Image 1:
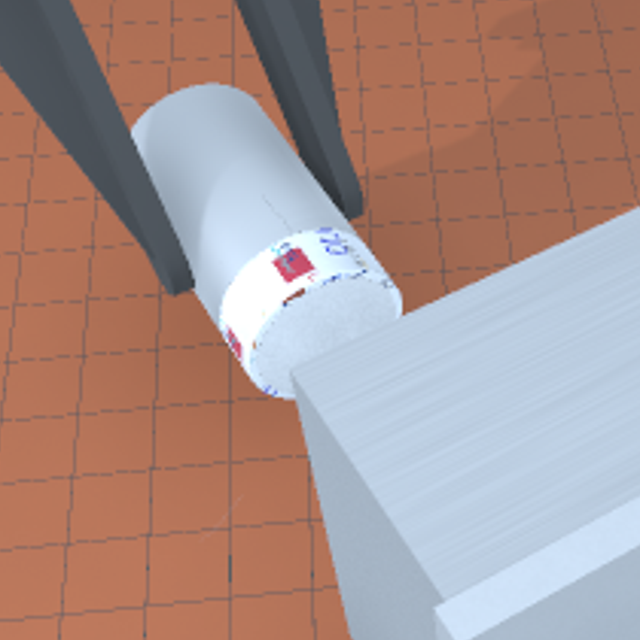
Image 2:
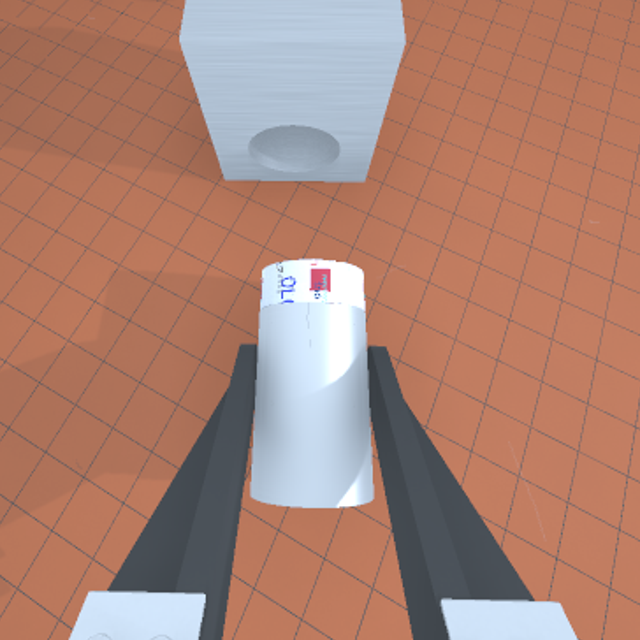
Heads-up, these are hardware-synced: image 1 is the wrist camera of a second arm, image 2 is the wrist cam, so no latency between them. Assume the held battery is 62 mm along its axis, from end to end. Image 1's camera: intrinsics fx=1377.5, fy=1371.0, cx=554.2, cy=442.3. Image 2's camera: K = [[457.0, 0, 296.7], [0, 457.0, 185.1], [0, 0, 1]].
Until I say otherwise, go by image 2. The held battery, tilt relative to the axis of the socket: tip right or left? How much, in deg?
0 deg
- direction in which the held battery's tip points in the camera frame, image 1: [0.54, 0.70, -0.47]
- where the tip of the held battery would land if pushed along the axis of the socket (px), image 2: [312, 150]

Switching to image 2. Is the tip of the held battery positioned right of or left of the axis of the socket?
right
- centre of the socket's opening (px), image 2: [294, 150]
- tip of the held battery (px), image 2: [312, 273]

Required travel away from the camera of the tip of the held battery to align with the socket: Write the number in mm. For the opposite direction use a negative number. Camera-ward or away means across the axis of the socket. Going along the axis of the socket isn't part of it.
0.0
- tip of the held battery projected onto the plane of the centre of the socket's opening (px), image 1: [448, 509]
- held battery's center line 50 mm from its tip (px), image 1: [217, 180]
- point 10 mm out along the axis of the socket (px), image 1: [453, 453]
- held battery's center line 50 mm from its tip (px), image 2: [311, 449]
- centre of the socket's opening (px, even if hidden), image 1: [481, 492]
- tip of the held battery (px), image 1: [327, 337]
